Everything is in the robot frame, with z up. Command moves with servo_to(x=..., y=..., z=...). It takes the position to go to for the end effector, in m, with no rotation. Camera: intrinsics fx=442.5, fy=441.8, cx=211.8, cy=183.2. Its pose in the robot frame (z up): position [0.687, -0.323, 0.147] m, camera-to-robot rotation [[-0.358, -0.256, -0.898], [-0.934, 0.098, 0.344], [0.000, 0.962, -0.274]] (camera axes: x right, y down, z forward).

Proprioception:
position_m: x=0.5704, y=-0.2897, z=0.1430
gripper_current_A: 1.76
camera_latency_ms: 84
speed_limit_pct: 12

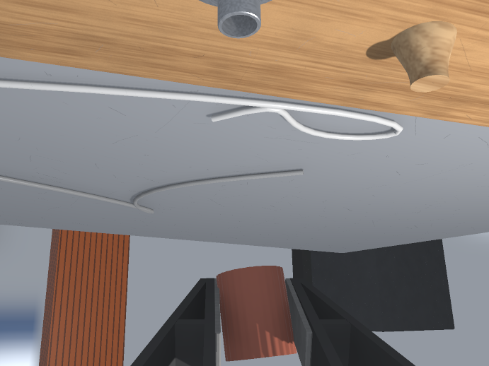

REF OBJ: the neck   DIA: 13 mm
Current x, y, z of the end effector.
x=0.5704, y=-0.2897, z=0.1430

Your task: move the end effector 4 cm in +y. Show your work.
Now at x=0.5704, y=-0.2897, z=0.1430
Move by x=0.0000, y=0.0400, z=0.0000
x: 0.5704 + 0.0000 = 0.5704
y: -0.2897 + 0.0400 = -0.2497
z: 0.1430 + 0.0000 = 0.1430
=> servo_to(x=0.5704, y=-0.2497, z=0.1430)

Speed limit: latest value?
12%

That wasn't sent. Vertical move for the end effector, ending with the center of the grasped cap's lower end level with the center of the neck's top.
servo_to(x=0.5704, y=-0.2897, z=0.0702)
